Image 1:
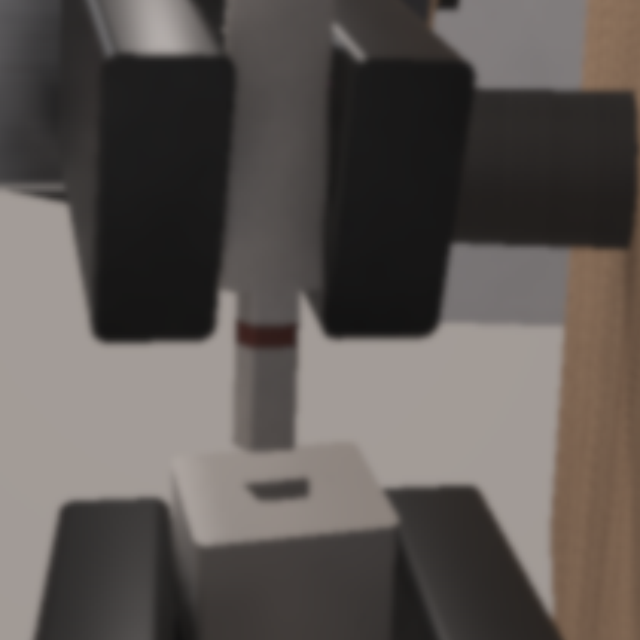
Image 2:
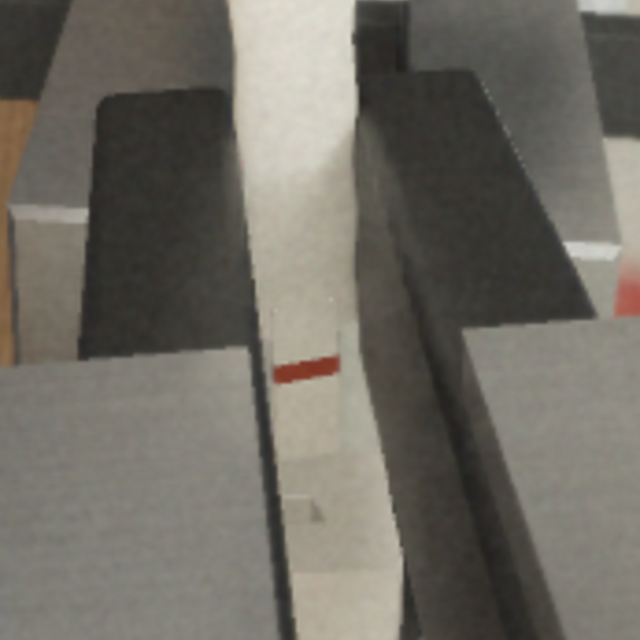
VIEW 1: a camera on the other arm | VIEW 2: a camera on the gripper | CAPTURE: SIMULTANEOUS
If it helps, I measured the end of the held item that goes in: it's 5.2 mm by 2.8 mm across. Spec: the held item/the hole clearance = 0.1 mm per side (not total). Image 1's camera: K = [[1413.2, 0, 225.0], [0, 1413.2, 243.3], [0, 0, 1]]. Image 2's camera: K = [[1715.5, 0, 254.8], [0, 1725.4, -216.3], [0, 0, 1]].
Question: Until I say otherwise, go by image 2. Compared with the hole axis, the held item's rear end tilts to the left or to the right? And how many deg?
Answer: Left, 2°
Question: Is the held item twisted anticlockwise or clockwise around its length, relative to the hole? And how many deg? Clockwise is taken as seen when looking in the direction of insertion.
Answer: Anticlockwise, 7°
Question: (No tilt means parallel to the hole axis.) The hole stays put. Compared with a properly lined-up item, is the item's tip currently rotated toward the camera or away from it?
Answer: The tip is rotated 12° away from the camera.
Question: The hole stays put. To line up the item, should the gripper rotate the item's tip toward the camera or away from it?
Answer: Rotate the tip 12° toward the camera.
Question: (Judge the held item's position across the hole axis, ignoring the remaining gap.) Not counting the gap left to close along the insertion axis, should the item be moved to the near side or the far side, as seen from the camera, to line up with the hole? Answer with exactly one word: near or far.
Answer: near
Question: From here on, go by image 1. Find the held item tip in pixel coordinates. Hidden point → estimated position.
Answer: (267, 447)
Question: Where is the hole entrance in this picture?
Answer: (280, 489)
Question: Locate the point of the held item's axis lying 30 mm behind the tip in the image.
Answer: (278, 74)
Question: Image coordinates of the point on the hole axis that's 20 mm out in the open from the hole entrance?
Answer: (284, 266)
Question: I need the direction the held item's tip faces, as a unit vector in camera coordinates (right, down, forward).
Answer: [-0.03, 0.99, 0.15]
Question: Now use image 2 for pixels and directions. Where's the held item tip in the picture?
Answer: (306, 444)
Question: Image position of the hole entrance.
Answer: (287, 509)
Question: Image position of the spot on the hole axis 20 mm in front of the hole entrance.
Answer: (292, 285)
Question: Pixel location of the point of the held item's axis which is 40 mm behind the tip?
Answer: (293, 28)
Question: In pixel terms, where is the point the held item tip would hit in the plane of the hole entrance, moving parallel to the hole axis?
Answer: (304, 497)
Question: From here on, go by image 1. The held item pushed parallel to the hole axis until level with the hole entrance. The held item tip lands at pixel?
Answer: (266, 500)
